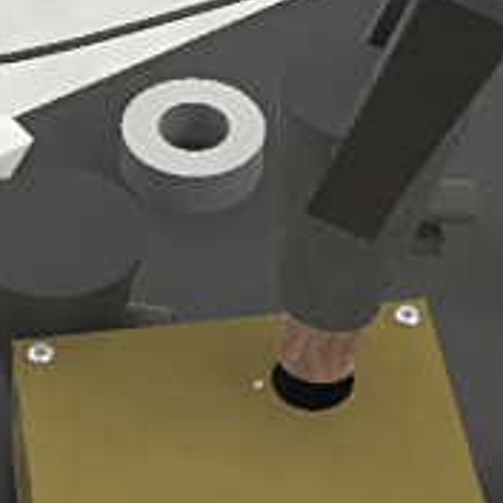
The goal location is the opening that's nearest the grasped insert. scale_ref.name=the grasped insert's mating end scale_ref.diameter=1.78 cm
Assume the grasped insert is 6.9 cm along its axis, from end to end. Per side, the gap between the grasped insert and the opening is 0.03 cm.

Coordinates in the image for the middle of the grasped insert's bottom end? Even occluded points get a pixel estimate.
(315, 358)
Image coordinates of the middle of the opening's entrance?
(312, 379)
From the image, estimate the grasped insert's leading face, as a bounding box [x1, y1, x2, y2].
[277, 334, 353, 382]
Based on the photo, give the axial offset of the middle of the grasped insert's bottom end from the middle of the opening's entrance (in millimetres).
6.9
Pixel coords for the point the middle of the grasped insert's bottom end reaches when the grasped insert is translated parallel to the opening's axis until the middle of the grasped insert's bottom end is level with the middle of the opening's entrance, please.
(313, 379)
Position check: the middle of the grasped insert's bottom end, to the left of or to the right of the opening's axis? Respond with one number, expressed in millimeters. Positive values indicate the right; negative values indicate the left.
0.1
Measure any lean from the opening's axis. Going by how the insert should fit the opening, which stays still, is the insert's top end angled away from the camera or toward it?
The top end is angled 11 degrees away from the camera.
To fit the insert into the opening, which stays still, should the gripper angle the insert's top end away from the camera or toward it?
Angle the top end 11 degrees toward the camera.
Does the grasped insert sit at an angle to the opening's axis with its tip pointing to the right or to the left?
Left
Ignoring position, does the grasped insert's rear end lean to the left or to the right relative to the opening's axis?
Right
